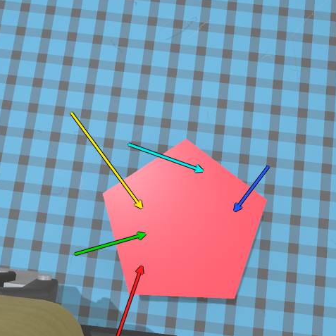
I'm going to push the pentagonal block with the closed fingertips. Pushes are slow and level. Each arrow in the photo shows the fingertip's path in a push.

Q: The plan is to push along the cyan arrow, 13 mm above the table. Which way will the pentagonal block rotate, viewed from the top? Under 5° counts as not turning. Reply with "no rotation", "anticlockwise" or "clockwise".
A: clockwise
